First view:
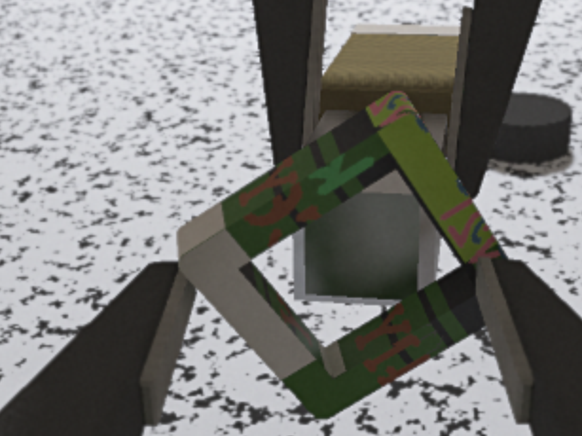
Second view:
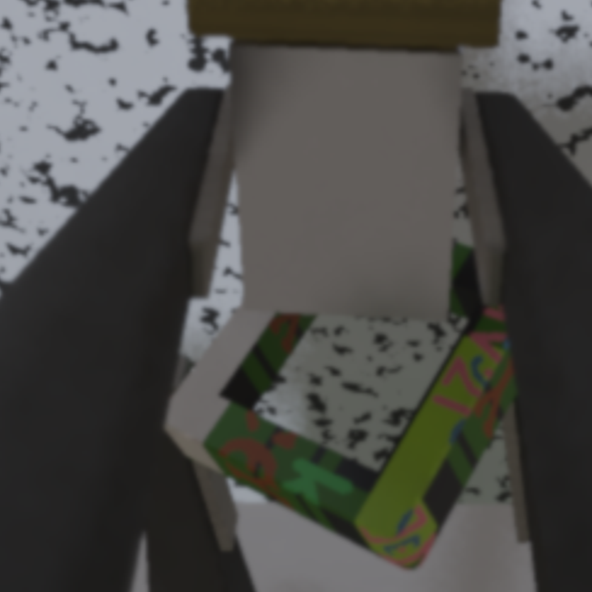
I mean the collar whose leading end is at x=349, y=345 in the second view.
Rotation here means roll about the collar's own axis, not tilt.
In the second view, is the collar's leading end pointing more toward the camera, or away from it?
toward

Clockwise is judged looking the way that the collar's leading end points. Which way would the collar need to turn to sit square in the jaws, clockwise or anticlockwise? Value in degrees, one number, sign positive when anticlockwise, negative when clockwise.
-31.1
